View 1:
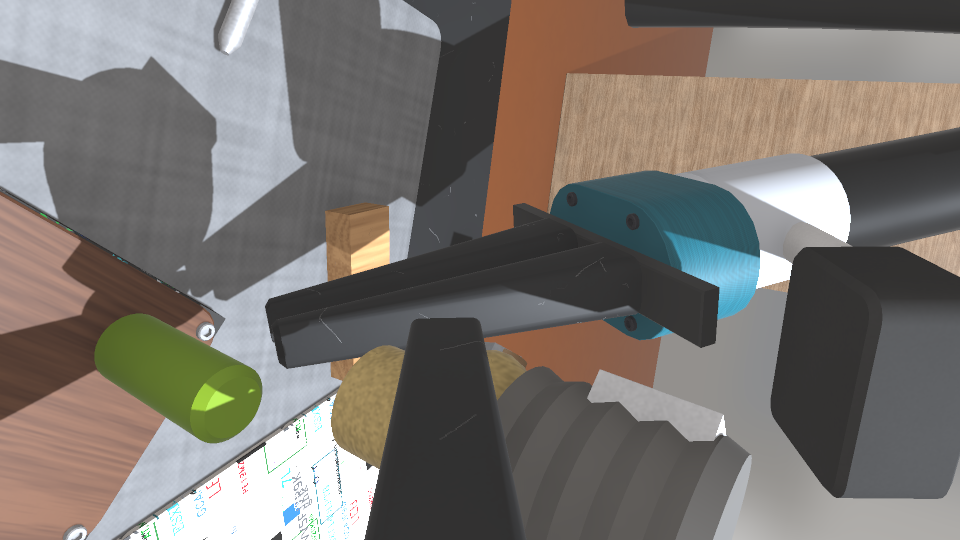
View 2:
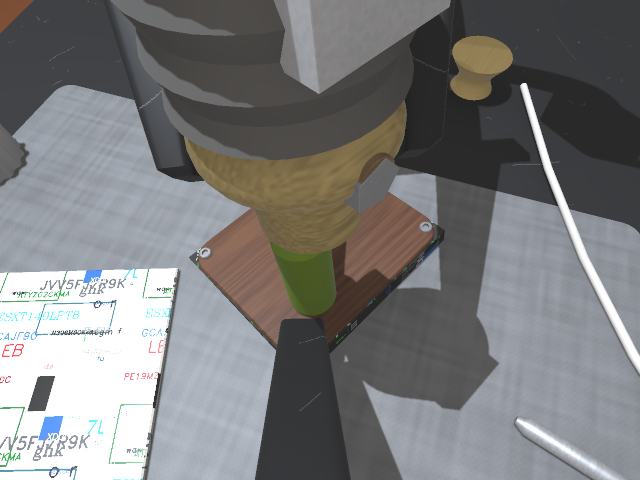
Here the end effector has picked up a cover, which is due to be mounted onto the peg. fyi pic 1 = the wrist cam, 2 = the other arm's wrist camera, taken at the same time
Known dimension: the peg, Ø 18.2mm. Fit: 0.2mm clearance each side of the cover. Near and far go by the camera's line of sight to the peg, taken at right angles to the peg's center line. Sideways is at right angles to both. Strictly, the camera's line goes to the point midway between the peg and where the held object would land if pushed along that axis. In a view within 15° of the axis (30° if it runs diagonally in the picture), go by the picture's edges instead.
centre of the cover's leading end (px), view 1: (371, 397)
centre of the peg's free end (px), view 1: (233, 407)
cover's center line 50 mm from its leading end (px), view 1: (588, 502)
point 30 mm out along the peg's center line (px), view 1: (329, 463)
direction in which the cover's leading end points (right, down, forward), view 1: [-0.82, -0.25, 0.51]
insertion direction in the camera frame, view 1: [-0.82, -0.25, 0.51]
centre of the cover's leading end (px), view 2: (310, 210)
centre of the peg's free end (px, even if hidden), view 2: (298, 232)
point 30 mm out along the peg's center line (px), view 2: (281, 160)
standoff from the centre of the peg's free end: 28 mm
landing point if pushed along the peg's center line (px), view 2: (321, 271)
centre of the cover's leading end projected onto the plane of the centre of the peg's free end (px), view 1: (282, 354)

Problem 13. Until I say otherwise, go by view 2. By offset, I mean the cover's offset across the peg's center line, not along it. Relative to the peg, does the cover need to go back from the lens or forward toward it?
Back from the lens, 15 mm.

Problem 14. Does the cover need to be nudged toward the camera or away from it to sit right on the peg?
Away from it

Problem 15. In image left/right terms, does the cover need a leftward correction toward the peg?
Yes

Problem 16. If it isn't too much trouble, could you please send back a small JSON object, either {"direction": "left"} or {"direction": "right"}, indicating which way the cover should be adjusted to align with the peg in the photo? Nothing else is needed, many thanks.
{"direction": "left"}
